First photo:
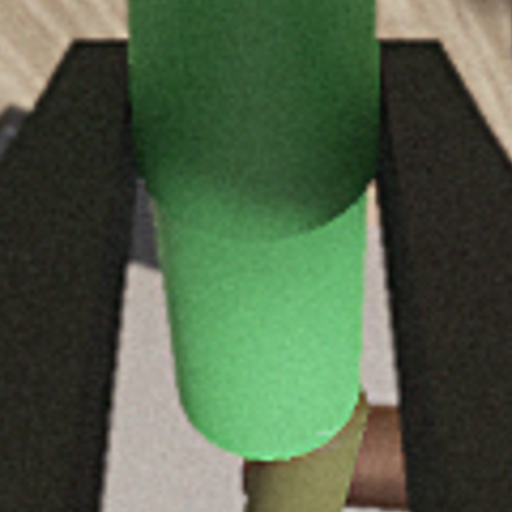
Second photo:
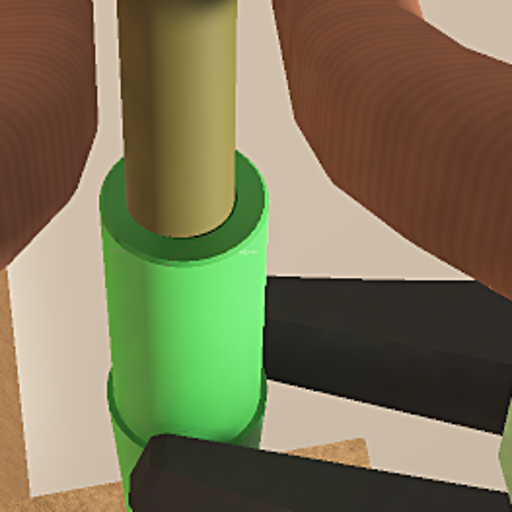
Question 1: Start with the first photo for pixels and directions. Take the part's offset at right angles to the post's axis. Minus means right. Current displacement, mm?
3 mm

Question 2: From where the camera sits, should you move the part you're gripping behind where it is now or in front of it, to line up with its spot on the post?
Behind

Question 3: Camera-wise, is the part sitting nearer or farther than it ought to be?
nearer

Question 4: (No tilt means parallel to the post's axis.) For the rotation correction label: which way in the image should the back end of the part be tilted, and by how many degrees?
Right, 5.9°

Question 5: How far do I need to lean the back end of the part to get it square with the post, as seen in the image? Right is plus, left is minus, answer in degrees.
5.9°

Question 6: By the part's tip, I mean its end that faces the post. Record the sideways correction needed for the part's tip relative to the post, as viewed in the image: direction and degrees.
Left, 5.9°
